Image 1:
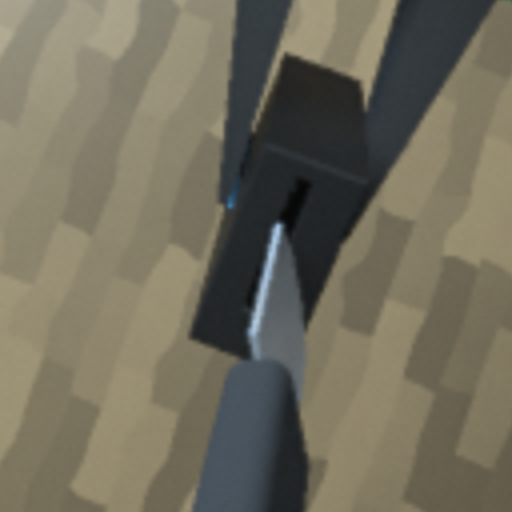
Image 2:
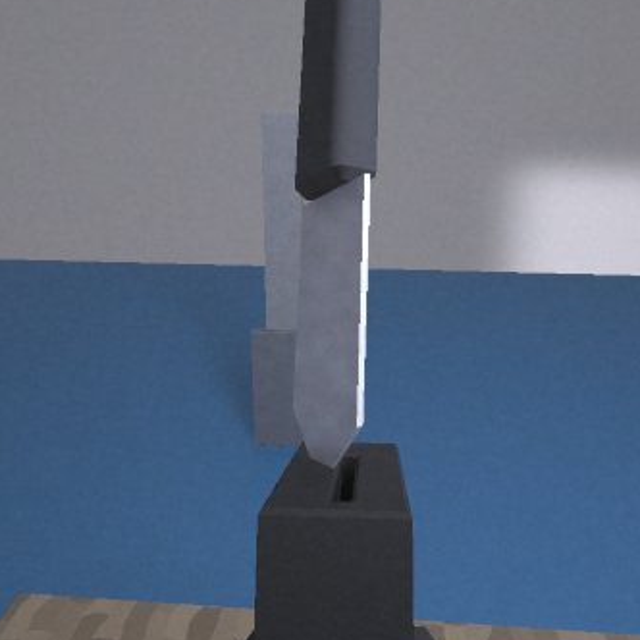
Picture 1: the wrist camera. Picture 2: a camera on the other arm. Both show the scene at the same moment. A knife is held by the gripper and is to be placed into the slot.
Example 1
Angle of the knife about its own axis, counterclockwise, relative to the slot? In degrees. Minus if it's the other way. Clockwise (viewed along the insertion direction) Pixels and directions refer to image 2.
+31
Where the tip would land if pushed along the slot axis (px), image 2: [321, 468]
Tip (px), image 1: [294, 272]

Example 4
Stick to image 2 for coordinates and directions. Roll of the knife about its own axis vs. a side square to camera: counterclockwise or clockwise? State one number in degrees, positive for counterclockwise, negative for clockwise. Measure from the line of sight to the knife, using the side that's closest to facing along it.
+26

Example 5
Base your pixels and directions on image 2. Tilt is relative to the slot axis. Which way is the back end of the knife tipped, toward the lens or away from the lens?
Away from the lens

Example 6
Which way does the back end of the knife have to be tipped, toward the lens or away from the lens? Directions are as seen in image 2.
Toward the lens
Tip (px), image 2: [321, 462]
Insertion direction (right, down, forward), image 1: [0.15, -0.22, 0.96]
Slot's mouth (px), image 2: [345, 473]
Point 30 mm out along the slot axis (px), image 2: [347, 295]
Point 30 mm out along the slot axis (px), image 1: [268, 320]
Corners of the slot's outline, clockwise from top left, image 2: [341, 453], [357, 453], [351, 500], [330, 500]
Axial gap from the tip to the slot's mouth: 1.0 mm

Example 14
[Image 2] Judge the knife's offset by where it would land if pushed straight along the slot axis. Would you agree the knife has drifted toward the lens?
No

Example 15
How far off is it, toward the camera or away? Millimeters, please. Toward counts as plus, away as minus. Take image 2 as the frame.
-3.4 mm
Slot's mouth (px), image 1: [278, 248]
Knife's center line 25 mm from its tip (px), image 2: [327, 318]
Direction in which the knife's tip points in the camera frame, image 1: [0.18, -0.24, 0.95]
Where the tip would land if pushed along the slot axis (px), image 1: [294, 270]

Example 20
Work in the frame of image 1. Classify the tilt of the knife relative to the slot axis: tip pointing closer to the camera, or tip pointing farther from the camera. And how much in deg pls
1 degree closer
